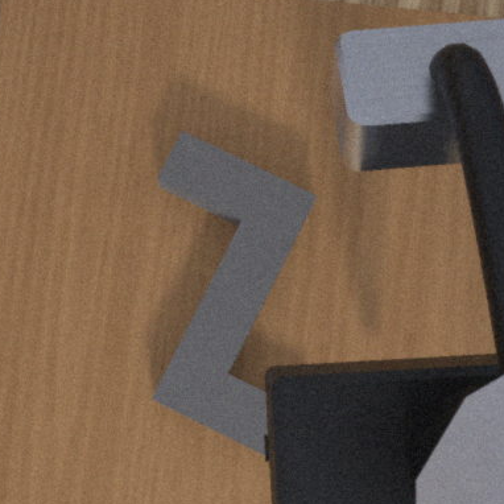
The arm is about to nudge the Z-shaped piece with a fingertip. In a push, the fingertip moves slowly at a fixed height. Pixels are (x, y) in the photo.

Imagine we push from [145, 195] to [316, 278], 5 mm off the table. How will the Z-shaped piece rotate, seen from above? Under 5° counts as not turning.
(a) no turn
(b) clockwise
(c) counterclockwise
b
